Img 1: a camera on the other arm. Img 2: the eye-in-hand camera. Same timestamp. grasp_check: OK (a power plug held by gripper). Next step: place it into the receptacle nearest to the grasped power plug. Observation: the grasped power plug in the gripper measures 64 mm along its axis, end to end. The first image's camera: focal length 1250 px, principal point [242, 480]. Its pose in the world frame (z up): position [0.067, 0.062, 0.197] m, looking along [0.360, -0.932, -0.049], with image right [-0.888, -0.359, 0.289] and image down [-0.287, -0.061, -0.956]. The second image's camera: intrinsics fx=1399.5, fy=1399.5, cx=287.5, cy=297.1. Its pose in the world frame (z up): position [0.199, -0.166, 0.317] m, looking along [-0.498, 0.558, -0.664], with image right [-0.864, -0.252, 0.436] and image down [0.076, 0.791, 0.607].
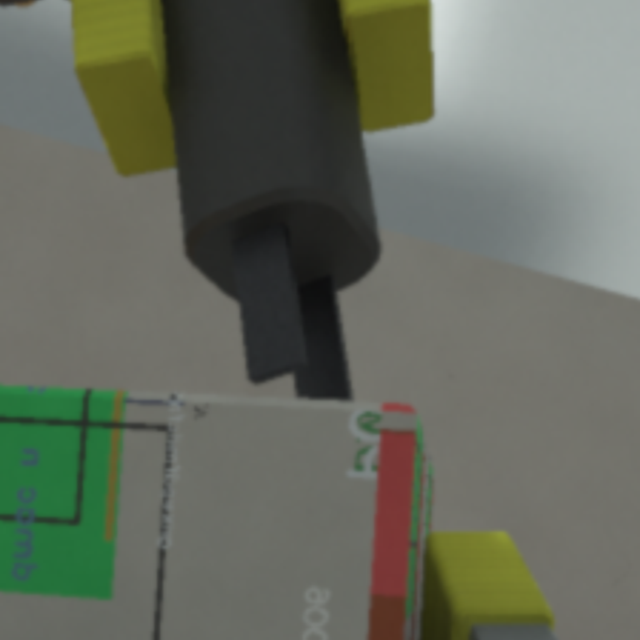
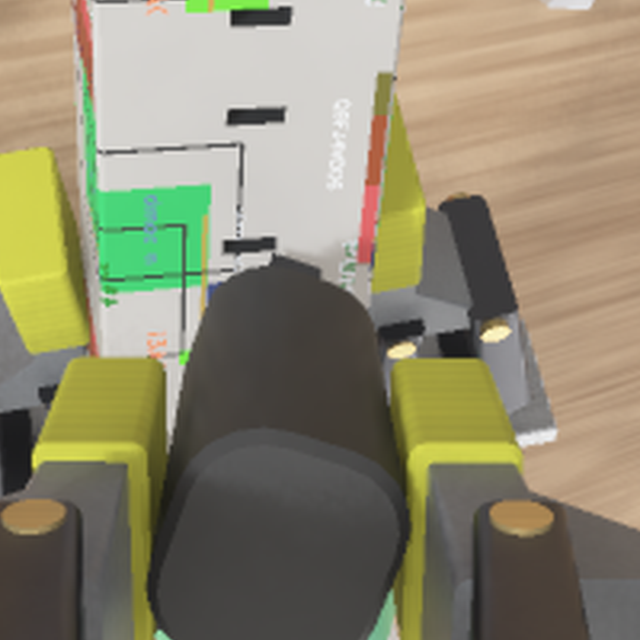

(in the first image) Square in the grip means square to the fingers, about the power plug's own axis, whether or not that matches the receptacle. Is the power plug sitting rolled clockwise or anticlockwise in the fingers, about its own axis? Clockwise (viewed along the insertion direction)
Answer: Clockwise

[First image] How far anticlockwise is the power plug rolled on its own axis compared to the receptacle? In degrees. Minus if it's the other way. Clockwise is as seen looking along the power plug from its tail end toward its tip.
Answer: -18

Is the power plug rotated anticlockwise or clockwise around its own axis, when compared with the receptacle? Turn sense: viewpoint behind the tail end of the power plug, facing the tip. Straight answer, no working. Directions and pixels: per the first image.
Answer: Clockwise

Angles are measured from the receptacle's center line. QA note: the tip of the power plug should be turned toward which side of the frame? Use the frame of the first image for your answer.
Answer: Left

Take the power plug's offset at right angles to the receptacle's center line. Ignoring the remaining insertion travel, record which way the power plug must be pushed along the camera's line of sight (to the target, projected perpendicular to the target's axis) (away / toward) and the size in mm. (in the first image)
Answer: Away, 1 mm

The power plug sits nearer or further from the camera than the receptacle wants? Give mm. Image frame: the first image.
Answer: Nearer, 1 mm.

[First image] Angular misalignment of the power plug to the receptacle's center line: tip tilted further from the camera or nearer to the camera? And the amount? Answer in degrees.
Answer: Nearer, 21°

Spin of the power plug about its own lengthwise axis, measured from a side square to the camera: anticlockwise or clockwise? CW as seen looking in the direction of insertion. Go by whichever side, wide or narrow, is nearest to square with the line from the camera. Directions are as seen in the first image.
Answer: Clockwise
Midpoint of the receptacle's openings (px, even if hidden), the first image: [273, 439]
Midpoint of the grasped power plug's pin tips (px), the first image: [303, 398]
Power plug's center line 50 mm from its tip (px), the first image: [256, 40]
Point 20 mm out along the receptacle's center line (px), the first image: [285, 258]
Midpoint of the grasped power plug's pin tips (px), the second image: [278, 310]
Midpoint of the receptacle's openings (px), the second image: [247, 286]
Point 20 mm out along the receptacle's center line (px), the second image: [280, 389]
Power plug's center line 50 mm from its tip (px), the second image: [277, 488]
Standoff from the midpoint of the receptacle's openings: 0.005 m
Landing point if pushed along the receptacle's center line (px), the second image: [271, 288]
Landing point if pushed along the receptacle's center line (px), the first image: [300, 440]
